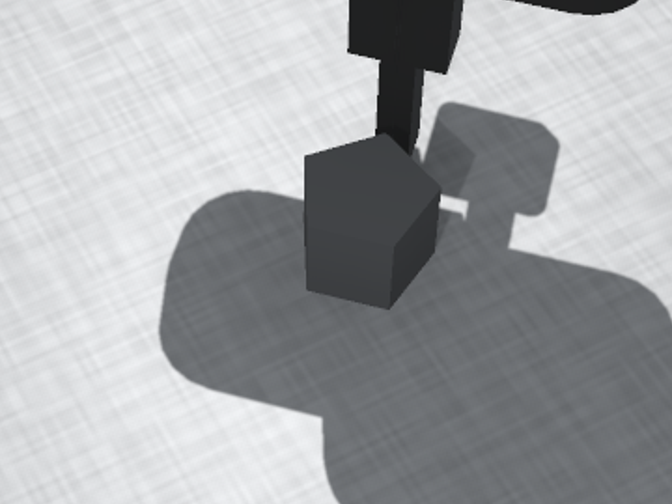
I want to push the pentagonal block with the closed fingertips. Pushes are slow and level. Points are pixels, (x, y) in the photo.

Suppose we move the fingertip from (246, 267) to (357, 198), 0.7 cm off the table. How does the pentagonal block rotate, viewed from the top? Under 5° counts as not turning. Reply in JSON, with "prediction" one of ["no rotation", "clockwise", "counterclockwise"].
{"prediction": "clockwise"}

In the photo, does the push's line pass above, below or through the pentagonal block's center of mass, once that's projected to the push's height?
Above it

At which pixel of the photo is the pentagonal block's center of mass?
(364, 222)

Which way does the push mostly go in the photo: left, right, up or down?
right
